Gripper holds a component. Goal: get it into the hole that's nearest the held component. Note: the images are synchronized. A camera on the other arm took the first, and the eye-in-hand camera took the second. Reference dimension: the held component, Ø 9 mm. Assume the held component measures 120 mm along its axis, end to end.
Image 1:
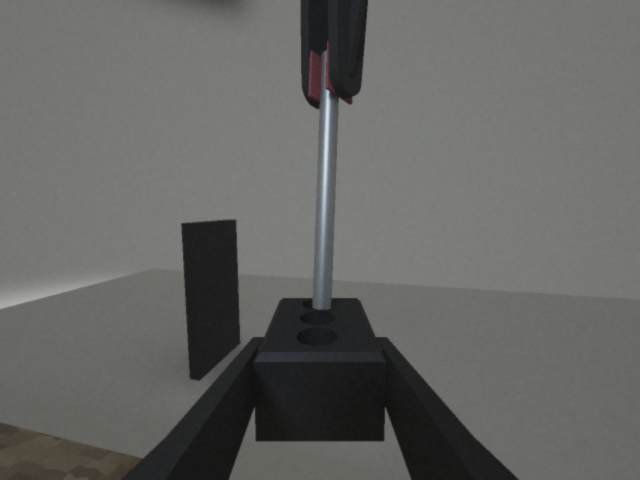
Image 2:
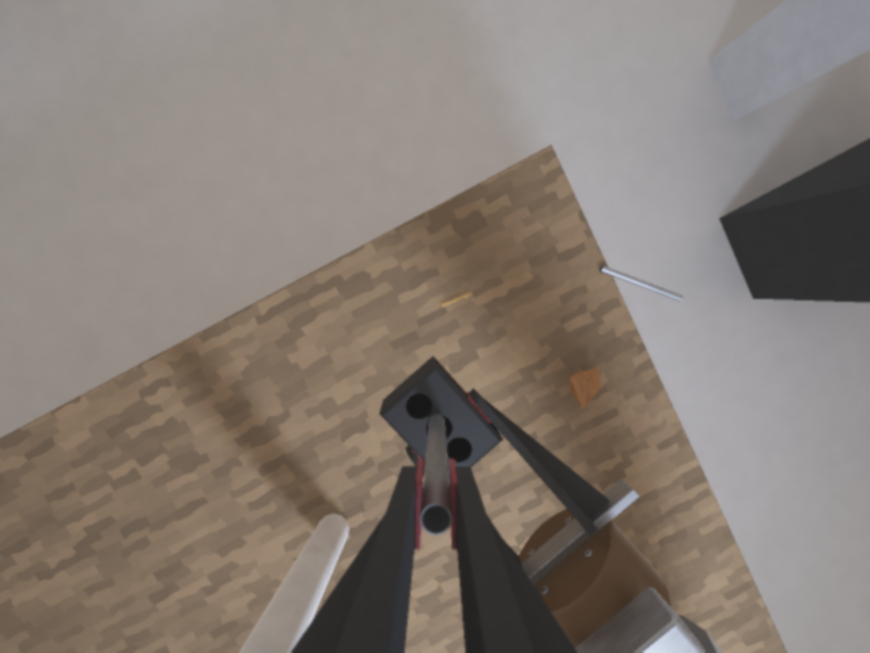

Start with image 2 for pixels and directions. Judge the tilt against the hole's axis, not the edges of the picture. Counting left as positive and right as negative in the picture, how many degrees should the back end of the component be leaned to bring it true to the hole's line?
-2.1°
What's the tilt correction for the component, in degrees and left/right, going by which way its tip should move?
2.1° left
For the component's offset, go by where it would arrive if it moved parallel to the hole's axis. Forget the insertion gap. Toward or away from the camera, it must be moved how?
Away from the camera
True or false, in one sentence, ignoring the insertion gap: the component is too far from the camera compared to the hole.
False, it is not too far from the camera.
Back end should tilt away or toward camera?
away
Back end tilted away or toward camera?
toward
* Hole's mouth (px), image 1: (317, 317)
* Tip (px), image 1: (321, 307)
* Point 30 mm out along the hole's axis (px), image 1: (317, 253)
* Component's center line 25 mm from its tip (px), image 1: (323, 254)
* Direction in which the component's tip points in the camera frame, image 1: [-0.04, 1.00, -0.01]
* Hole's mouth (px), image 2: (439, 428)
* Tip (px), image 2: (436, 422)
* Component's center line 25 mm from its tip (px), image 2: (436, 432)
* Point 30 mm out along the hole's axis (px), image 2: (442, 449)
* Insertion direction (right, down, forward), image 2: [-0.05, -0.10, 0.99]
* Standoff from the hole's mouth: 3 mm
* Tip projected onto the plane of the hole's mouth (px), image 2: (436, 420)
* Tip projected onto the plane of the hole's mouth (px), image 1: (321, 313)
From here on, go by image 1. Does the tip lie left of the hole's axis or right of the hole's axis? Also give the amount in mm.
2 mm right
